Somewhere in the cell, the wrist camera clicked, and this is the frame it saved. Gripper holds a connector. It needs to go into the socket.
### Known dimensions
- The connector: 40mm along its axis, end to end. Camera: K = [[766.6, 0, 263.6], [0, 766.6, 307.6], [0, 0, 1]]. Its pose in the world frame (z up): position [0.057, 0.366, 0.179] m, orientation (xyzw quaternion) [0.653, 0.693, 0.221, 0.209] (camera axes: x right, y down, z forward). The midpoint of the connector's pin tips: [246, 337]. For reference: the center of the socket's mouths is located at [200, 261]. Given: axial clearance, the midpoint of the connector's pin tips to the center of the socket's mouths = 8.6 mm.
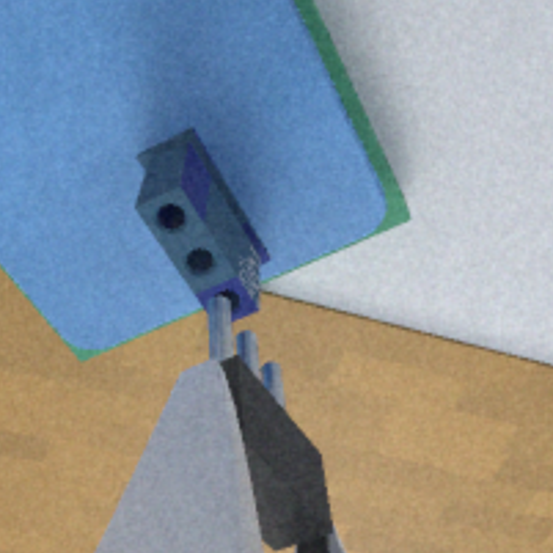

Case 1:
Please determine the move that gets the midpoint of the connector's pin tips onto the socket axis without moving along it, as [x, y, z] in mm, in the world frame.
[-13.4, -10.7, 0.0]

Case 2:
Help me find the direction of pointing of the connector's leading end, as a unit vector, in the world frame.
[-0.16, -0.09, -0.98]

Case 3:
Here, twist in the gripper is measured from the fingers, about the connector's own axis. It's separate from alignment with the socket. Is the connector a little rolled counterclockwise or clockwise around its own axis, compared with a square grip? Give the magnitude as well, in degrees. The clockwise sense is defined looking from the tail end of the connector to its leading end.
0°

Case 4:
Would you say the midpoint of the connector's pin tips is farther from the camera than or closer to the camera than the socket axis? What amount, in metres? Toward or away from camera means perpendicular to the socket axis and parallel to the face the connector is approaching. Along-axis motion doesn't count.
0.0130 m farther

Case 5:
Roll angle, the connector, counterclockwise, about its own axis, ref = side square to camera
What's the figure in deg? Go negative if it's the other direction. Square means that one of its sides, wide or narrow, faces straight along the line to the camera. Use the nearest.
24

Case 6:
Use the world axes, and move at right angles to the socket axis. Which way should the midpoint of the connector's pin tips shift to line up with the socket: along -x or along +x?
-x

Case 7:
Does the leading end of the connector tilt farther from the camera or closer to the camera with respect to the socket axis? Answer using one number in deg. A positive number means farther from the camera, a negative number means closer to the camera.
-9

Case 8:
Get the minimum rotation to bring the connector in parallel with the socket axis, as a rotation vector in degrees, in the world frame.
[5, -9, 0]

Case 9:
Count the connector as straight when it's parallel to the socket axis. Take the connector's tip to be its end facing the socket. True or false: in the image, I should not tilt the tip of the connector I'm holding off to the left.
True

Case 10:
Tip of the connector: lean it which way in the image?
Right
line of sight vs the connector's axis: 47°
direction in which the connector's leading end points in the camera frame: [-0.08, -0.70, 0.71]
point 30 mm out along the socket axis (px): [188, 348]
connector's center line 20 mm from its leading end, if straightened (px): [243, 400]
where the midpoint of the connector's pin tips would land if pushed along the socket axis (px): [246, 314]
